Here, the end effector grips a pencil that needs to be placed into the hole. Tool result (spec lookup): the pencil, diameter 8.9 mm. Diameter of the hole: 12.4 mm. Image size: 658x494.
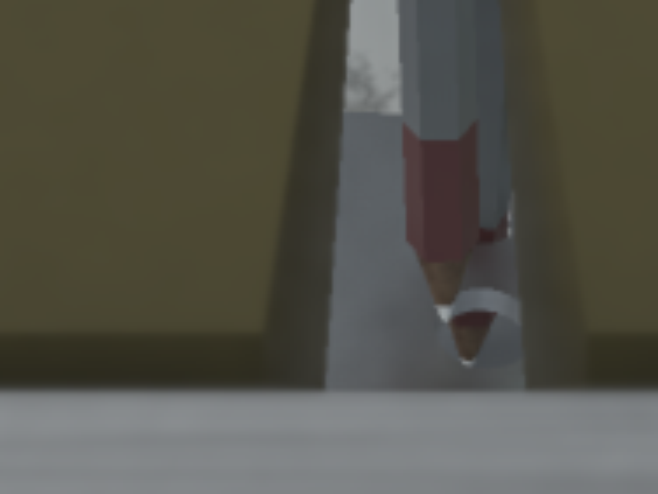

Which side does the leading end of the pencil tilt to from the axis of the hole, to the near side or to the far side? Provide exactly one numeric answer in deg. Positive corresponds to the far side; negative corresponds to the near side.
-4

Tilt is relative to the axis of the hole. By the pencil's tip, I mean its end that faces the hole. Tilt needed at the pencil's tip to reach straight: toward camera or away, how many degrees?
Away, 4°

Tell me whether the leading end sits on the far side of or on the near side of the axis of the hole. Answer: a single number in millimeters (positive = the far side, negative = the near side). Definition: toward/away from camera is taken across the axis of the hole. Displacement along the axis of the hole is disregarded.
-0.7

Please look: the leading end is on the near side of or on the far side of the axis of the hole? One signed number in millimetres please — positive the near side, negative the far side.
0.7
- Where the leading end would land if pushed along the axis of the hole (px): (445, 328)
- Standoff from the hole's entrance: 1.5 mm
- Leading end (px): (445, 318)

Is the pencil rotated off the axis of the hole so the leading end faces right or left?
Right
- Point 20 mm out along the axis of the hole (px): (493, 193)
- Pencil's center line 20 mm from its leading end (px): (441, 176)
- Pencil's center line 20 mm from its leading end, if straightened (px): (452, 184)
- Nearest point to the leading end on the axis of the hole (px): (485, 317)
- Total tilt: 6°
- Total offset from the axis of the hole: 4.9 mm
